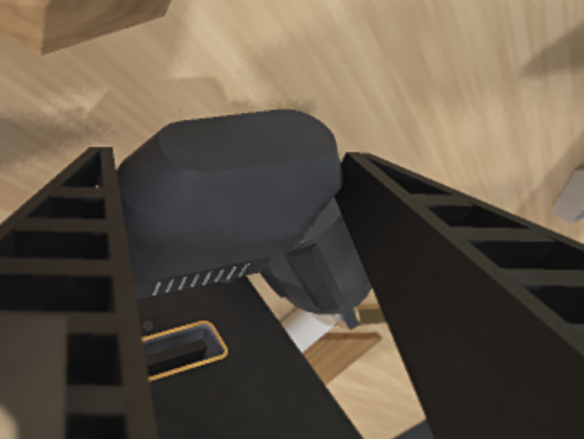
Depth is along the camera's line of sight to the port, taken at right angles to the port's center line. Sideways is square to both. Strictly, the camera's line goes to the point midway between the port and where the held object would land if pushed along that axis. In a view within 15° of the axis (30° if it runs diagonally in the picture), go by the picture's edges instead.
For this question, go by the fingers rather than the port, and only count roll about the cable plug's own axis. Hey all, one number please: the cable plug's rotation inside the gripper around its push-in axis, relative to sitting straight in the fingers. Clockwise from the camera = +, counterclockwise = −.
-17°
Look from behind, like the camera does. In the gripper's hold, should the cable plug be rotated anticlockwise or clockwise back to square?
It should be rotated clockwise by 17 degrees.
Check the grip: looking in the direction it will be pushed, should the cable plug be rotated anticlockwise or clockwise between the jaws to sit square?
It should be rotated clockwise between the jaws.
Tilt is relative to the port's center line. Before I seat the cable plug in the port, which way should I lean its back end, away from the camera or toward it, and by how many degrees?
Away from the camera, by 3 degrees.
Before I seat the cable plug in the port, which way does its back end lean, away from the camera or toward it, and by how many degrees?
Toward the camera, by 3 degrees.
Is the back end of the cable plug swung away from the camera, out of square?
No
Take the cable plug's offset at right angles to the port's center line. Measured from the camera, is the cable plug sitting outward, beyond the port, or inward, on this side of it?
Inward
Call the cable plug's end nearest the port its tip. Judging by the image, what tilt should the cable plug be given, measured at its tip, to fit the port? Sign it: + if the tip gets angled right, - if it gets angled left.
6°
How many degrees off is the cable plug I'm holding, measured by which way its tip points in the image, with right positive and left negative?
-6°
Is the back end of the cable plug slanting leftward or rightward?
It slants rightward.
